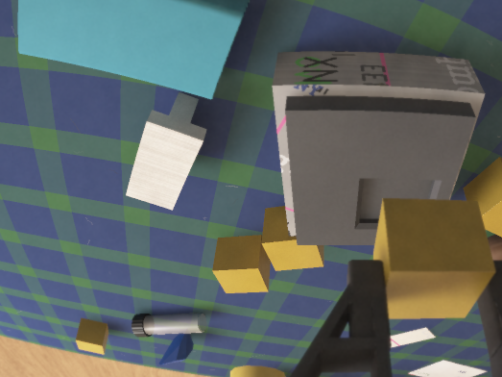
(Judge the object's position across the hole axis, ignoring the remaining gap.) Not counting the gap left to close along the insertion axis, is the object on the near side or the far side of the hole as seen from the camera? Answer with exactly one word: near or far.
near
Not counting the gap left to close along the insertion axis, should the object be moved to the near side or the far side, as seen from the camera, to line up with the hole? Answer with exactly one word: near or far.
far
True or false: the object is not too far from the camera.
True
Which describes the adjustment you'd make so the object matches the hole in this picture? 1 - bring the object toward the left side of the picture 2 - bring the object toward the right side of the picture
1
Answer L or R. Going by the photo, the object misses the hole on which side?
R
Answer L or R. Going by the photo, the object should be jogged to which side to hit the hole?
L
